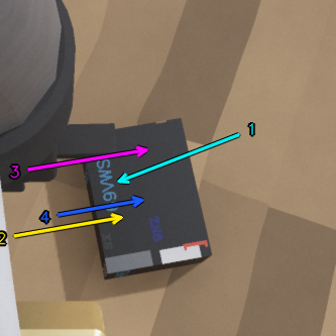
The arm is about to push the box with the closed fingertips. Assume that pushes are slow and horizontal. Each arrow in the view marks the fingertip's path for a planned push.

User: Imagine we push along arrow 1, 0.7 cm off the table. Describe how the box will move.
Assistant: It slides, and turns counterclockwise by about 40° (seen from above).
